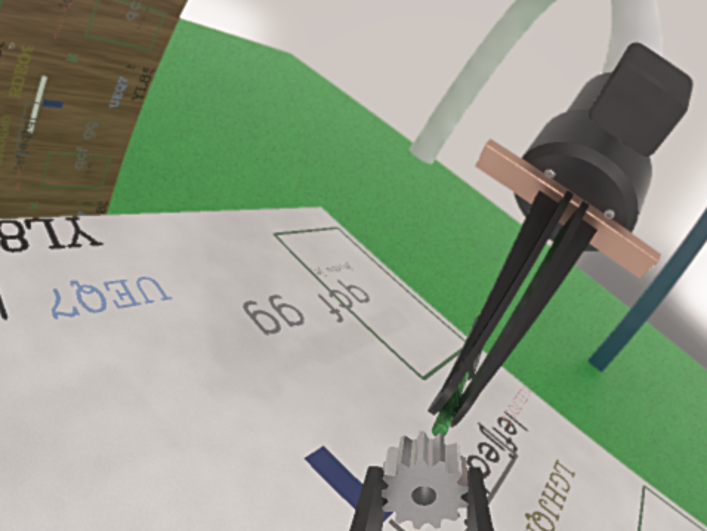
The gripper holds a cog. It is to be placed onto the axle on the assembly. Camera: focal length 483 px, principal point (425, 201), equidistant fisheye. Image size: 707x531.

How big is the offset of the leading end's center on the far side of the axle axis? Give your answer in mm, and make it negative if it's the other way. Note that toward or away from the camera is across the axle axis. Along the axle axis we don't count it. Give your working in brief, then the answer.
Leading end at (425, 466), axle at (439, 431)
Gap along the axis ≈ 24.2 mm
Pushed straight on, it lands at (441, 427)
Its miss has a component of 4.8 px to the near side
Scale that way ≈ 2.78 px/mm
Offset = 4.8 / 2.78 = 1.7 mm
Answer: -1.7
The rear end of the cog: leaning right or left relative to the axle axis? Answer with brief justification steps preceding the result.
Leading end at (425, 466)
10 mm back along its center line: (424, 486)
If it were straight, that would be at (416, 485)
The difference has a component of 7.3 px right
At about 4.08 px/mm, that's 7.3 / 4.08 = 1.8 mm
Its rear end leans asin(1.8 / 10) = 10° that way, so its leading end points left
Answer: Right
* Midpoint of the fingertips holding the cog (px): (425, 485)
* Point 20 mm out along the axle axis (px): (425, 463)
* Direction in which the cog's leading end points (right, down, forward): [0.02, 0.00, 1.00]
